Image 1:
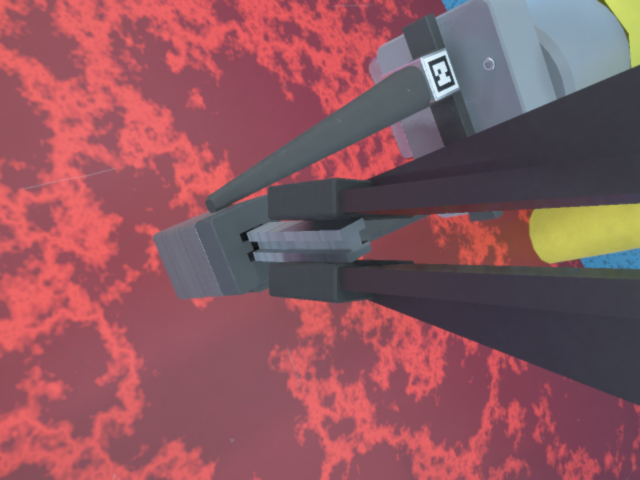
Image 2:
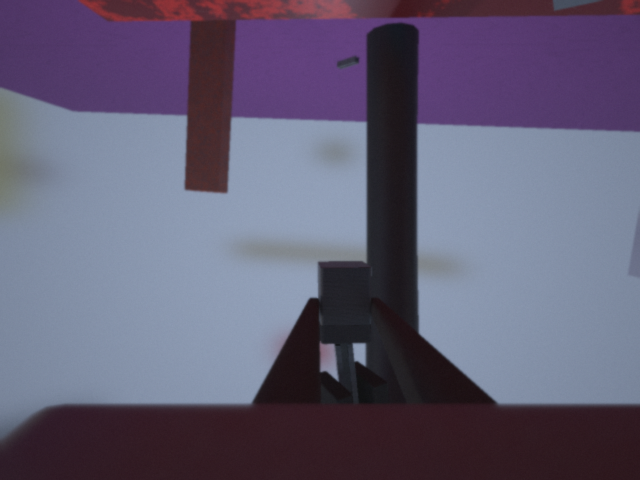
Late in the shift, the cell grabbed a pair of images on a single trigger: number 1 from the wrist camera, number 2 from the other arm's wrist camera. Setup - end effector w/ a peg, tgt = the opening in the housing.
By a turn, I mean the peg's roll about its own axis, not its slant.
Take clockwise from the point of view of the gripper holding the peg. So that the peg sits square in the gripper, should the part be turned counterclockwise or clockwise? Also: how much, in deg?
Clockwise, 21°
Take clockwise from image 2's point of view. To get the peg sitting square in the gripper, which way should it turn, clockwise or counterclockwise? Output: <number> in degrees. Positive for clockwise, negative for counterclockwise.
-21
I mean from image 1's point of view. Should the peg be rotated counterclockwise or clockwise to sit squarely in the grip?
Clockwise
